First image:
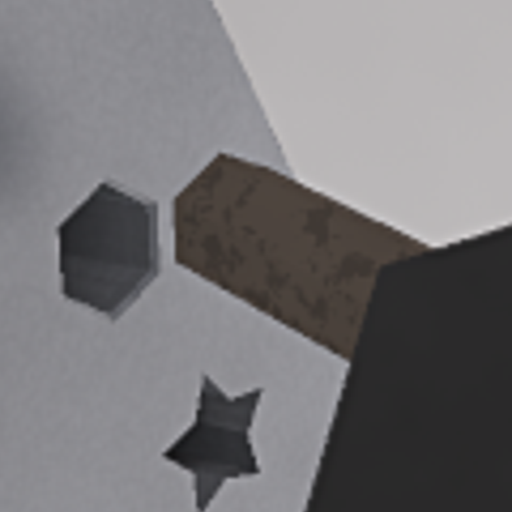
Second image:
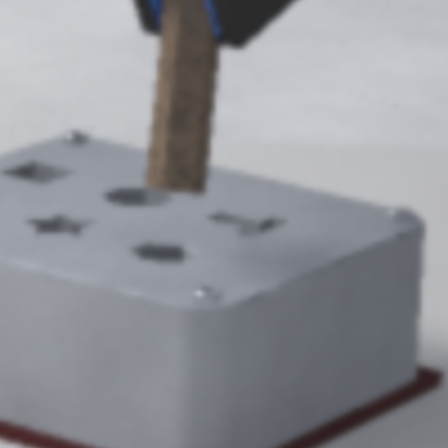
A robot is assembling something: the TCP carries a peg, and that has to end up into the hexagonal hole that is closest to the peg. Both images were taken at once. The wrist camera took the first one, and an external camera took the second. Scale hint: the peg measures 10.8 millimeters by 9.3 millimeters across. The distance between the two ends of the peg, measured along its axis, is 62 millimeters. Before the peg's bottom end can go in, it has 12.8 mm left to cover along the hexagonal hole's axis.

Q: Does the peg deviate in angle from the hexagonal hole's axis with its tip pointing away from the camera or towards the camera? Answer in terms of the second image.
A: Towards
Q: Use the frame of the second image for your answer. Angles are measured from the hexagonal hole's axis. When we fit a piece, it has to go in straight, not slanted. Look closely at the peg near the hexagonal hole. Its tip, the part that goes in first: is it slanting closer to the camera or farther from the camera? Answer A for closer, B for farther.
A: A
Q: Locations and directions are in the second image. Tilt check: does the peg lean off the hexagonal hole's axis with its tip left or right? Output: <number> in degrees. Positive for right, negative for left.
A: -4
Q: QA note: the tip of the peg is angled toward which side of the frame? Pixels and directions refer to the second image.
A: Left
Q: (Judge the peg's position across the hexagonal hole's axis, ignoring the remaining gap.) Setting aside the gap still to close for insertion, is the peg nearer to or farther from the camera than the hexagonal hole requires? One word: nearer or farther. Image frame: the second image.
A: nearer
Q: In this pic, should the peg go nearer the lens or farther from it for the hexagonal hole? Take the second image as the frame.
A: Farther
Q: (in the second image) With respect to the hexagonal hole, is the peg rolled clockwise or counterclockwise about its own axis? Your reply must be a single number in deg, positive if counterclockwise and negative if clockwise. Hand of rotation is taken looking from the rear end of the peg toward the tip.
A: +9
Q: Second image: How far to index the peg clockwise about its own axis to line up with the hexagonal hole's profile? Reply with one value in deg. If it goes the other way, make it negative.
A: +9
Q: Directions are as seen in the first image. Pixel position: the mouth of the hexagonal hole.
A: x=110, y=250
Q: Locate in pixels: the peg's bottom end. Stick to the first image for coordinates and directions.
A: x=222, y=214
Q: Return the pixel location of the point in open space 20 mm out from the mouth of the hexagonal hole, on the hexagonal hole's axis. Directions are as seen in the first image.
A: x=288, y=282
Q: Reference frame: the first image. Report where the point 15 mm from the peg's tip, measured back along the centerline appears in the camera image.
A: x=345, y=278
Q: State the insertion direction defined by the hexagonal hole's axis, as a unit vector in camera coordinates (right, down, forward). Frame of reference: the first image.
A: [-0.81, -0.10, 0.58]
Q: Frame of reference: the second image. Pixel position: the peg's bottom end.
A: x=175, y=190
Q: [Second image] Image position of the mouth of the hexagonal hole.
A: x=165, y=252
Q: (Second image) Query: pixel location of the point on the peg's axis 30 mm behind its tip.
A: x=192, y=20
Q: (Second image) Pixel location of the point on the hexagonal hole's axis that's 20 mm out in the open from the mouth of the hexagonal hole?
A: x=168, y=144
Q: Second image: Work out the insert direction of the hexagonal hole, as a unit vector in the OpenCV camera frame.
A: [-0.06, 0.94, 0.33]
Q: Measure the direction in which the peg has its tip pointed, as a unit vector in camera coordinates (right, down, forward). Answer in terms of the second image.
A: [-0.11, 0.99, 0.10]
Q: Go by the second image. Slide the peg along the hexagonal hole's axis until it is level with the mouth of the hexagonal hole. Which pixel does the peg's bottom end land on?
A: x=173, y=259
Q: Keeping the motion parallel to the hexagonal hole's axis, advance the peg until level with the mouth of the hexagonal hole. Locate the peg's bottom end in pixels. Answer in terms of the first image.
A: x=112, y=196
